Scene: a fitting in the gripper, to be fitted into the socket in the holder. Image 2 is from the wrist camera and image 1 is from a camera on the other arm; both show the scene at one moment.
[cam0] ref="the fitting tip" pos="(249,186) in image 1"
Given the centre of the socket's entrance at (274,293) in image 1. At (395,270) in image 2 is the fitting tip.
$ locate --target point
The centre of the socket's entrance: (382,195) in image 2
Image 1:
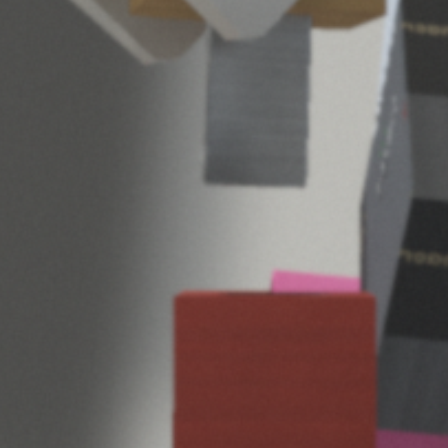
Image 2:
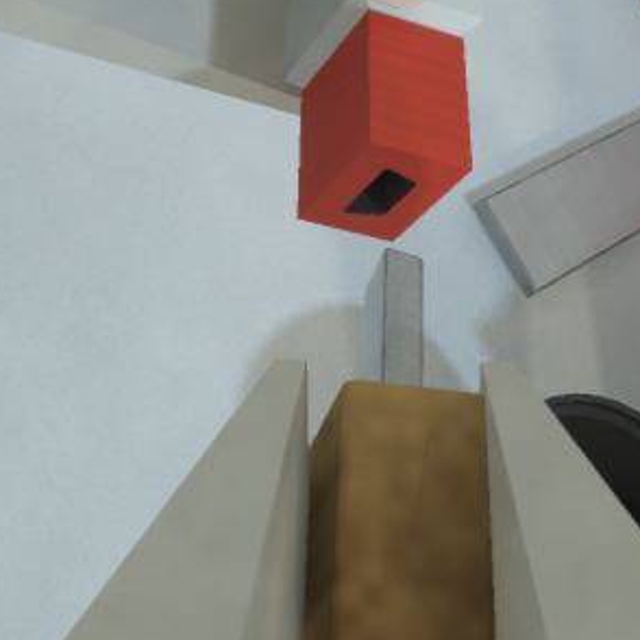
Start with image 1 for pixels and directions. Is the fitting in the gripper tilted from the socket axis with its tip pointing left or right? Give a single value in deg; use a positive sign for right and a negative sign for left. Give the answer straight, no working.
-1.7

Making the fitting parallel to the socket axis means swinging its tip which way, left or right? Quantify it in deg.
Right, 1.7°

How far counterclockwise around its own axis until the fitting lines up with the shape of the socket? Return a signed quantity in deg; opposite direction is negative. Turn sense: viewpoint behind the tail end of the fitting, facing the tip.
-15.2

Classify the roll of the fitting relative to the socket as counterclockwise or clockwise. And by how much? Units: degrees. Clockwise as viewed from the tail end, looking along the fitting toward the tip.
Counterclockwise, 15.2°

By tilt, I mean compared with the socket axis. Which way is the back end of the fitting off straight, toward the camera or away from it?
Toward the camera, by 1.8°.

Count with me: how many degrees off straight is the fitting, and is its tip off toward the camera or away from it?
1.8 degrees, away from the camera.

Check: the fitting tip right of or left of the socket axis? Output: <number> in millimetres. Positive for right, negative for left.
-2.1

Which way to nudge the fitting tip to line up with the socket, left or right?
Right

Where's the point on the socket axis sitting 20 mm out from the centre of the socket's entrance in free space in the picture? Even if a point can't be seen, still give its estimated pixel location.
(275,52)

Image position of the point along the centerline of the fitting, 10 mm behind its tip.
(253,66)

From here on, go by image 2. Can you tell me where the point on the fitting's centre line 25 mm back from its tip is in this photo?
(388,566)

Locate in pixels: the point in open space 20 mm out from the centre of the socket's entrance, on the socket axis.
(385,400)

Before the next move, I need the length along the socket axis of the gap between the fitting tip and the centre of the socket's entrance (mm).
8.8 mm

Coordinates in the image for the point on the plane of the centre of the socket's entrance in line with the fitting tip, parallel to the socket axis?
(393,185)

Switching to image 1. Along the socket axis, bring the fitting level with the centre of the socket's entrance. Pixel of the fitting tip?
(249,293)

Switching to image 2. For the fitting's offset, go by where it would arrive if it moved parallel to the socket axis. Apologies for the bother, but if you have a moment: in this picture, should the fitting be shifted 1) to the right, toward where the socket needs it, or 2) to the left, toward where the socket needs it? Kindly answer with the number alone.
2
